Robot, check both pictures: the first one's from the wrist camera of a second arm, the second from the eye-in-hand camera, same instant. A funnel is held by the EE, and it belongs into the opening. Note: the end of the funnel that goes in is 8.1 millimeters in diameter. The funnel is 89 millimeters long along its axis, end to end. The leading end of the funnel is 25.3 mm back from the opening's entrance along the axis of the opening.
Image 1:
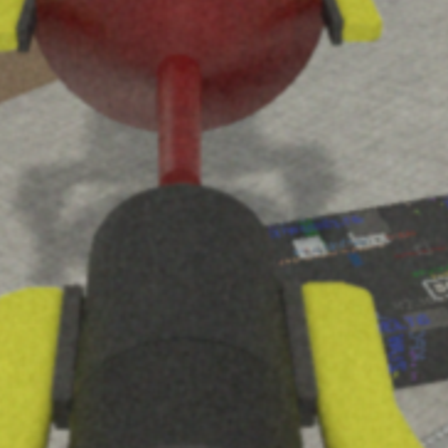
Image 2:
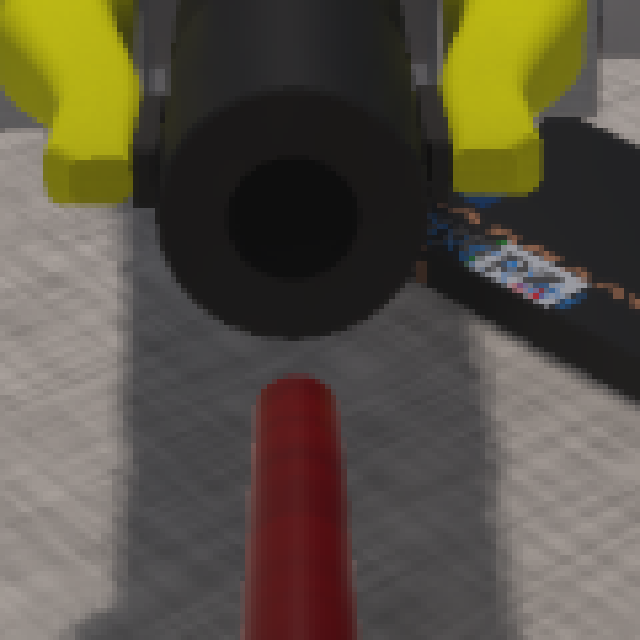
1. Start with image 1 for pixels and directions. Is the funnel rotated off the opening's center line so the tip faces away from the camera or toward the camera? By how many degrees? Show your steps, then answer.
Tip at (180, 187)
50 mm back along its center line: (178, 52)
If it were straight, that would be at (177, 50)
The difference has a component of 1.6 px away from the camera
At about 4.91 px/mm, that's 1.6 / 4.91 = 0.3 mm
Its tail end leans asin(0.3 / 50) = 0° that way
Final answer: 0°

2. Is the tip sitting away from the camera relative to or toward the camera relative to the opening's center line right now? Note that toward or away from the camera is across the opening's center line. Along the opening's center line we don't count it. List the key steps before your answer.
Image 1: tip at (180, 187), opening at (181, 261)
Image 2: tip at (296, 413), opening at (292, 219)
Let g be the gap along the axis, d the offset away from image 1's camera, and s the offset to the right in image 1
s ≈ 0.0 mm
In image 1 it looks 10.8 mm out along the axis: 0.57 g - 0.82 d = 10.8
In image 2 it looks 14.4 mm out along the axis: 0.41 g + 0.91 d = 14.4
Solving: g = 25.3 mm, d = 4.4 mm
Final answer: away
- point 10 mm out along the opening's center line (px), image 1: (180, 218)
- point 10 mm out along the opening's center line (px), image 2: (293, 271)
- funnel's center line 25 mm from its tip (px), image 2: (299, 599)
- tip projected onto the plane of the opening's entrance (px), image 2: (294, 267)
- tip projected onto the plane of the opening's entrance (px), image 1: (181, 291)
